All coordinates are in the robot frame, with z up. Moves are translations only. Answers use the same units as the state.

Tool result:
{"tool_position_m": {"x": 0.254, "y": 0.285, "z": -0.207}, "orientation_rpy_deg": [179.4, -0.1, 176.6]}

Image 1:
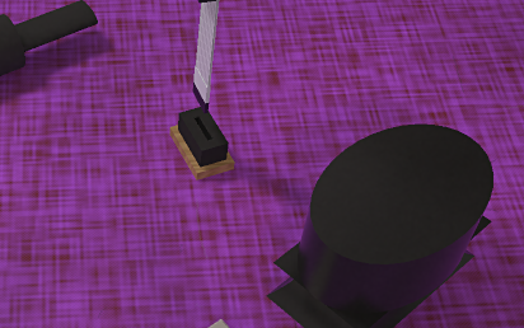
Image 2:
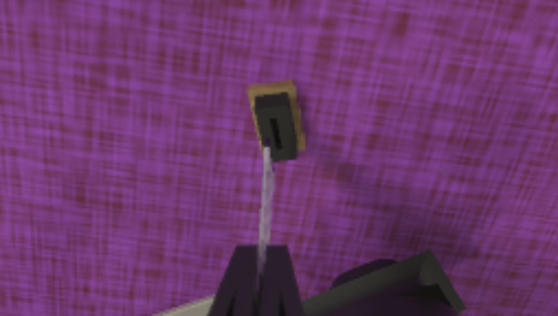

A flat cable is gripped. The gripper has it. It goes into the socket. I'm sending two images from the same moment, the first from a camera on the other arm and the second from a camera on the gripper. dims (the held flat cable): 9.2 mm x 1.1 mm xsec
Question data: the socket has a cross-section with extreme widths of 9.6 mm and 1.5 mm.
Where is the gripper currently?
{"x": 0.254, "y": 0.285, "z": -0.207}
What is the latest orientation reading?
[179.4, -0.1, 176.6]
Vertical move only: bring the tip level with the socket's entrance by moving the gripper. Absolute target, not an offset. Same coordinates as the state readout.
{"x": 0.254, "y": 0.285, "z": -0.217}
